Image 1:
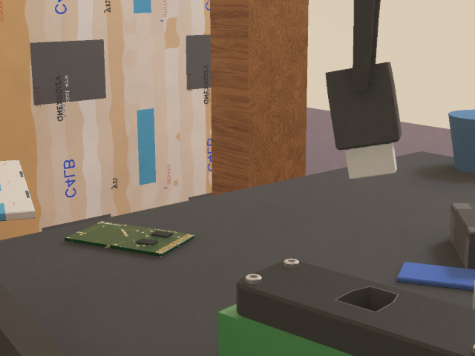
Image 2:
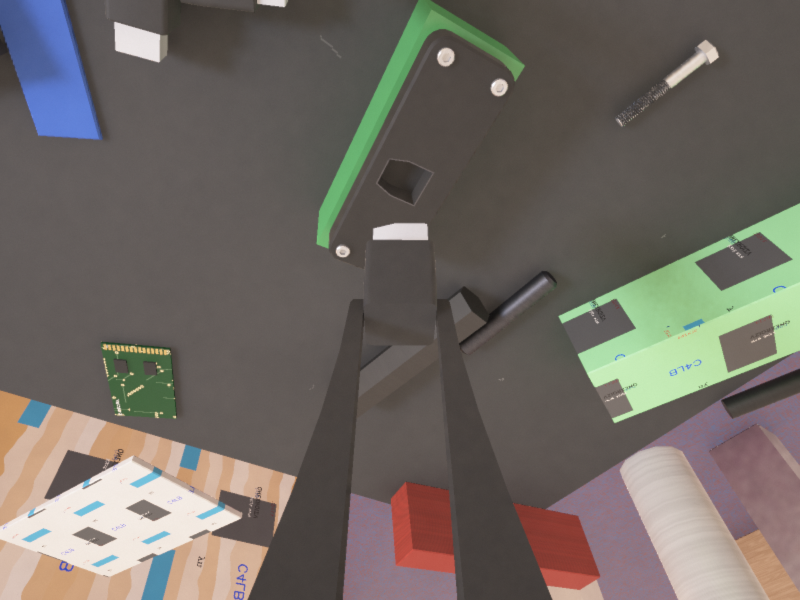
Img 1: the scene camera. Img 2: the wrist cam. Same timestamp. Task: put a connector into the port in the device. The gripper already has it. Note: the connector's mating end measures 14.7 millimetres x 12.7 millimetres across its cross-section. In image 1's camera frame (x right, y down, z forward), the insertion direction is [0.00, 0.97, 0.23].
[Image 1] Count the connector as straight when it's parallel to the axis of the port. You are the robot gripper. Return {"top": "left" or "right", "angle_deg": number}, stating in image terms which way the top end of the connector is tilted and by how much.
{"top": "left", "angle_deg": 11}

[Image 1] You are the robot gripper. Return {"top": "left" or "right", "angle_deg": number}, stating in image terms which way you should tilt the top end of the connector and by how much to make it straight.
{"top": "right", "angle_deg": 11}

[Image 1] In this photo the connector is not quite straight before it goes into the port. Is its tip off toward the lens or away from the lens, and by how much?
Toward the lens, 6°

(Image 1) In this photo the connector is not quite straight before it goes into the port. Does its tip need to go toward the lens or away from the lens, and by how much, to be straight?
Away from the lens, 6°

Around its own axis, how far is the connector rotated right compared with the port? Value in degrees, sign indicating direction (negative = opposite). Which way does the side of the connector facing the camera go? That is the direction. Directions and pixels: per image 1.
28

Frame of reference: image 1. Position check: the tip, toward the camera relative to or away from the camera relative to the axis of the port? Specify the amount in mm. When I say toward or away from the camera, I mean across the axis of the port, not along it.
away, 4.3 mm
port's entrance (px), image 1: (369,298)
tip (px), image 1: (374,172)
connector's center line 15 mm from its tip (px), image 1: (366,120)
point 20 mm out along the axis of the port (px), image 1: (372,232)
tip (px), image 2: (400,239)
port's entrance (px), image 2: (403,180)
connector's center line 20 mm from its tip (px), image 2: (399,293)
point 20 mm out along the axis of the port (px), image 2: (409,209)
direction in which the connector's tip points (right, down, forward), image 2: [0.00, -0.77, 0.64]
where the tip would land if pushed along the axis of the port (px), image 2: (391,181)
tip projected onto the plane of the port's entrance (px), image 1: (369,292)
